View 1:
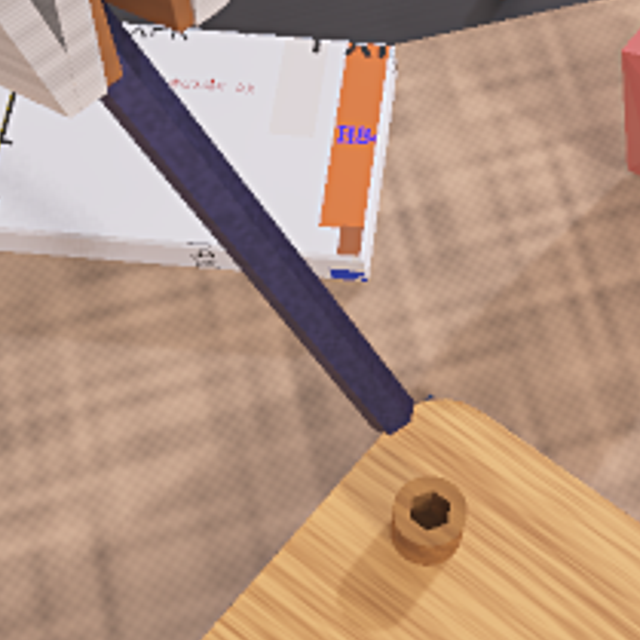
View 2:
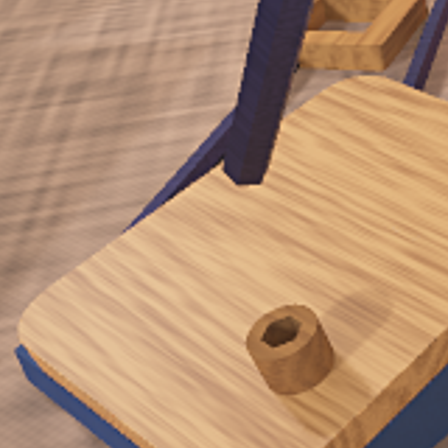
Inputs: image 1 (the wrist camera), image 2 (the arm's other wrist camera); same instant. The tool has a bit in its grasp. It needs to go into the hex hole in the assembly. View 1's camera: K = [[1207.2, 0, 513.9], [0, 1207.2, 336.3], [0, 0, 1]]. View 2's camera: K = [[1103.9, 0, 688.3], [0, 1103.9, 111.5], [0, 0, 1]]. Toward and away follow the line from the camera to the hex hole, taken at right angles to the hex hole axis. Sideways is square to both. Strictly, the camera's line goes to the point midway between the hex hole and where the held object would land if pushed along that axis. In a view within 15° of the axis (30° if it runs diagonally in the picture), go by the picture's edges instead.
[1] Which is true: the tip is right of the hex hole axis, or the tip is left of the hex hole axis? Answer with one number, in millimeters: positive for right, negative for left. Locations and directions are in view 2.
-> 4.8

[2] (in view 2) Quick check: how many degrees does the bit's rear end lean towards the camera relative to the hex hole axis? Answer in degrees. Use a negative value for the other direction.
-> 31

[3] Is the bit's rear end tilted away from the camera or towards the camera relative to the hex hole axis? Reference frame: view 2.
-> towards

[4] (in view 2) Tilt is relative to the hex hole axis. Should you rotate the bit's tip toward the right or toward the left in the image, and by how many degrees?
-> Toward the right, 18°

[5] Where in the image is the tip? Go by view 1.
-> (395, 417)

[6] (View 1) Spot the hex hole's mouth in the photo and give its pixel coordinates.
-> (430, 510)

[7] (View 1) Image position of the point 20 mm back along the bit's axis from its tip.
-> (294, 290)

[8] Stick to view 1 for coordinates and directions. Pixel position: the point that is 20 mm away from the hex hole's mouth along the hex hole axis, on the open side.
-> (441, 443)

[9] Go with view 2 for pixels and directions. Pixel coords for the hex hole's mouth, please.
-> (281, 331)

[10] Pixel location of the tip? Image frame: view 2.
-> (245, 169)

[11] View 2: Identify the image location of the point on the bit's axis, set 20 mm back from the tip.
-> (269, 72)

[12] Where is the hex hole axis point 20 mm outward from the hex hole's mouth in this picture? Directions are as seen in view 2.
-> (223, 222)

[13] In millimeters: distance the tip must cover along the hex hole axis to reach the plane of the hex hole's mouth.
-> 27.2 mm

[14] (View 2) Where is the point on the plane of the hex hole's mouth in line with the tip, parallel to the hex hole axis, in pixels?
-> (322, 324)

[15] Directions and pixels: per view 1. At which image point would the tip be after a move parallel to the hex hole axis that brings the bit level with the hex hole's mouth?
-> (387, 513)

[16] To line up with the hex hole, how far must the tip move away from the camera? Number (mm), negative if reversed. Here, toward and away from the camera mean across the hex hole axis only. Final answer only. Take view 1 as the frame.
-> 1.1
